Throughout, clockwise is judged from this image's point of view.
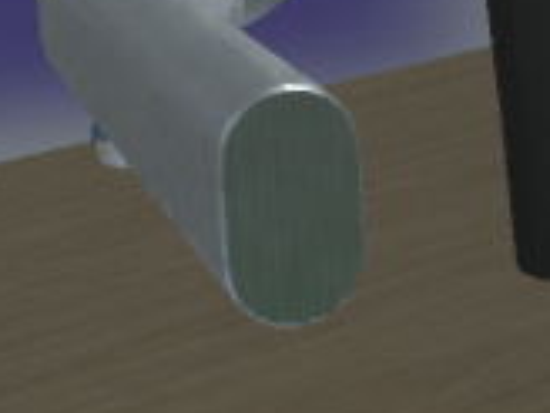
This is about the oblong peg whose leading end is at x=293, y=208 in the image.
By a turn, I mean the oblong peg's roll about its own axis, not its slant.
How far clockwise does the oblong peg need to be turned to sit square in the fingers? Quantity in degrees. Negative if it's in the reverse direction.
-2
